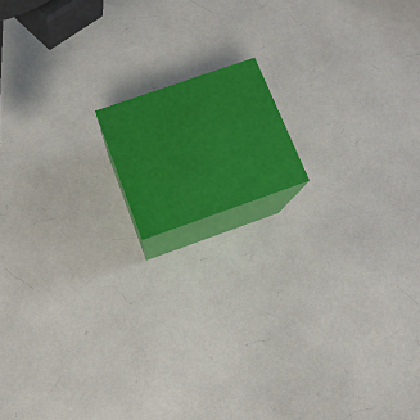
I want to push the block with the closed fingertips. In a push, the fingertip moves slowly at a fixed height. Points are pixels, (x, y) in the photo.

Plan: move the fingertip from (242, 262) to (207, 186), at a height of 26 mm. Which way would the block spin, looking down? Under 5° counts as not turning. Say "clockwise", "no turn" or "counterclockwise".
no turn

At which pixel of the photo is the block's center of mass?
(196, 167)

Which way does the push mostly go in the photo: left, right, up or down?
up
